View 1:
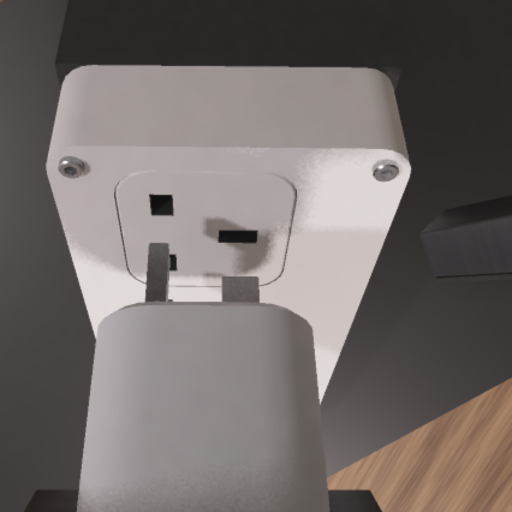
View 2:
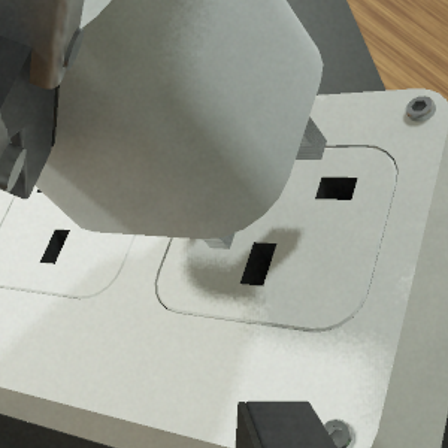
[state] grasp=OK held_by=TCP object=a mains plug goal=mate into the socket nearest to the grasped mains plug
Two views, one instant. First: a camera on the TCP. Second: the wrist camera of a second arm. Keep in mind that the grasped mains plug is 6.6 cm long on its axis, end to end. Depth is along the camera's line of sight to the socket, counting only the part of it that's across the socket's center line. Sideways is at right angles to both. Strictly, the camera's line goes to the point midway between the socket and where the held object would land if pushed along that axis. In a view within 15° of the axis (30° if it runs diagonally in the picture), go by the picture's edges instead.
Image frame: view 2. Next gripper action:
It's lined up and straight, so guide it straight in.
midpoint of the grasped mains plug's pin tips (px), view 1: [205, 279]
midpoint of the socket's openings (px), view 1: [205, 236]
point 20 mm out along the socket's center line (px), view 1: [204, 311]
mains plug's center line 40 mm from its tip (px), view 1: [203, 460]
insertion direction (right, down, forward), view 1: [0.01, -0.83, 0.56]
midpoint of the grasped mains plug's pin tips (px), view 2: [240, 195]
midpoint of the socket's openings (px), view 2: [269, 229]
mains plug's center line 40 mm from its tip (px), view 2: [122, 56]
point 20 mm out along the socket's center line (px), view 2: [219, 169]
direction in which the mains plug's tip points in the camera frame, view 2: [0.59, 0.61, 0.54]
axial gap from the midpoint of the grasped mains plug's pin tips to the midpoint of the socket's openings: 12 mm
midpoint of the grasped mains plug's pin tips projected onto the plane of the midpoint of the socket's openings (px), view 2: [269, 230]
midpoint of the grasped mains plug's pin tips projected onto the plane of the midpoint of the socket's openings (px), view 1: [206, 235]
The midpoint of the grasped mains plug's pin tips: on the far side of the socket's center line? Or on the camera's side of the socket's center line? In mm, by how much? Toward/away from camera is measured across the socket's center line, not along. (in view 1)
0 mm
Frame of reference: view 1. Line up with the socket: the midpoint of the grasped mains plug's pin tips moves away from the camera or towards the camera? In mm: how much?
0 mm
